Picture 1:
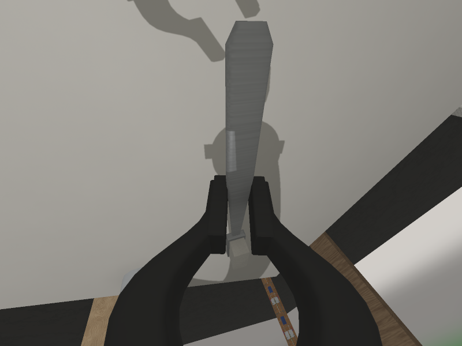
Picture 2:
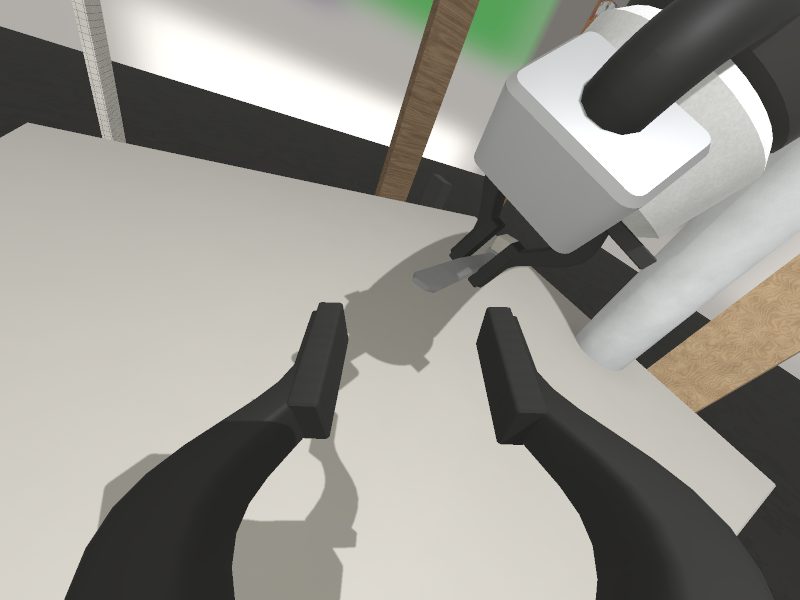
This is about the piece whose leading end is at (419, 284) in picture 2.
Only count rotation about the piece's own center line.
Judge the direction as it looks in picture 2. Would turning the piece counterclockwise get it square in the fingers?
No

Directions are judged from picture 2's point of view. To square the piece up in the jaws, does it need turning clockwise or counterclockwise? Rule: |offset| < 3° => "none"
Clockwise

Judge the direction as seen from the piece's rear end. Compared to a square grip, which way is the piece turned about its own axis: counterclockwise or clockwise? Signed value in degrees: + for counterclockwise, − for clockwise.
-19

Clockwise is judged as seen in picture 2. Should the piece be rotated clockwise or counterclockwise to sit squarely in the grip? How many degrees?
Clockwise, 19°
